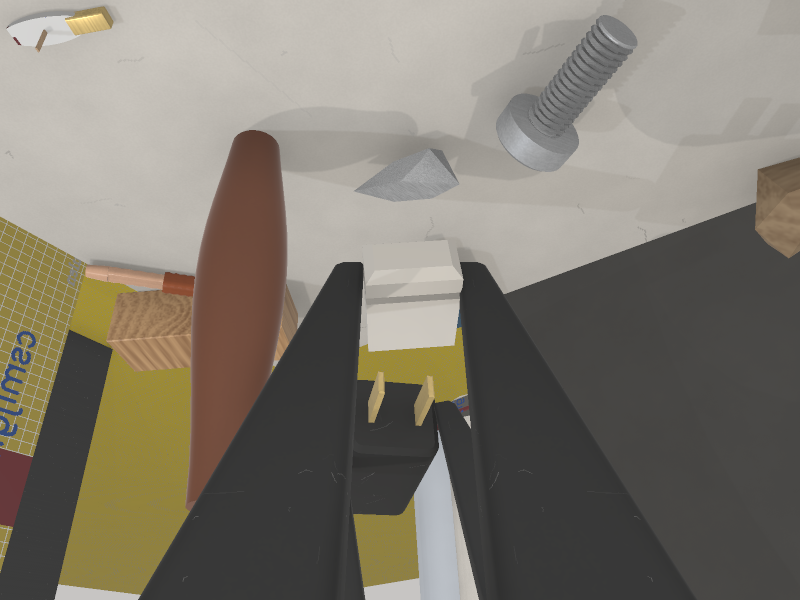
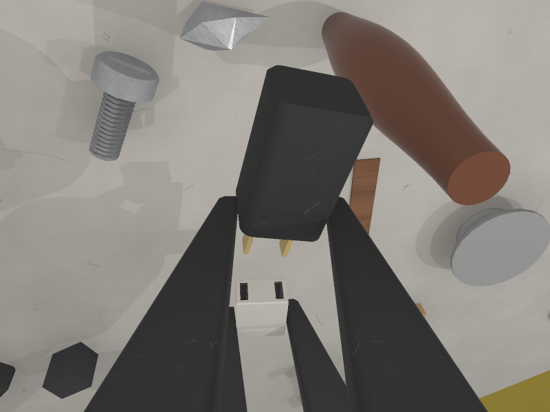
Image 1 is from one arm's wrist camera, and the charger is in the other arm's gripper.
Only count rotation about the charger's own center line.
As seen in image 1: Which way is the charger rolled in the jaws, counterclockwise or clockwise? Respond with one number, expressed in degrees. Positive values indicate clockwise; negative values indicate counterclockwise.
8

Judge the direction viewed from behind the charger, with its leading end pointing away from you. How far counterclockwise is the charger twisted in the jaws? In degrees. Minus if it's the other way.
8

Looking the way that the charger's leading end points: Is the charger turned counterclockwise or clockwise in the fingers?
Counterclockwise

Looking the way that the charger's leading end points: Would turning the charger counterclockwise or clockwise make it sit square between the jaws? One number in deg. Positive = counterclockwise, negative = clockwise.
-8
